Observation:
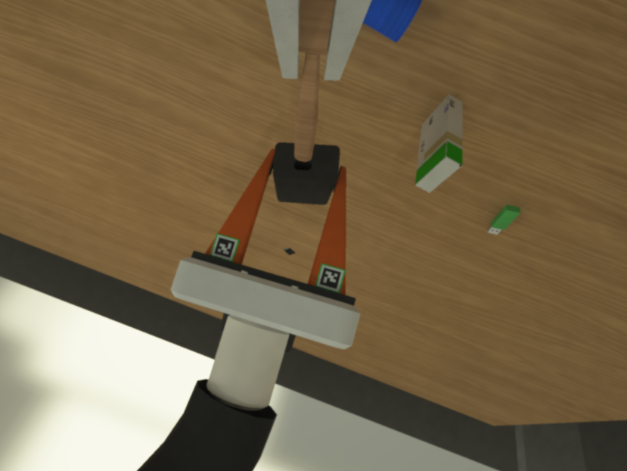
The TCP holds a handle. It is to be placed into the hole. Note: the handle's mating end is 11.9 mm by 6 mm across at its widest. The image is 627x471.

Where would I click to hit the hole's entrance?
(302, 165)
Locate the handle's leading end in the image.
(302, 158)
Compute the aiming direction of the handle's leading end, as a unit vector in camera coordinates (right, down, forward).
[0.06, 0.12, 0.99]
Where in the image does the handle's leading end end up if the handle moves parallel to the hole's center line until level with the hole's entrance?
(302, 163)
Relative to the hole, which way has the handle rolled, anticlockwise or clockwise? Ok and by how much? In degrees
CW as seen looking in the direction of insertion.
6 degrees clockwise
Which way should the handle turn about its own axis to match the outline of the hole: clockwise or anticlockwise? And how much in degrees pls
6 degrees anticlockwise
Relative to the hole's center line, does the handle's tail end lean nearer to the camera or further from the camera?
Further
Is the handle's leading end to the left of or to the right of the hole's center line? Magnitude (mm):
0 mm
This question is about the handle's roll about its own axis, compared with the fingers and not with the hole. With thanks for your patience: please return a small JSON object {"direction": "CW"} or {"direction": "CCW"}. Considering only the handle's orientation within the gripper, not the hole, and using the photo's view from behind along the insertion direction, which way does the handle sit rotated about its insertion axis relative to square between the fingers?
{"direction": "CW"}
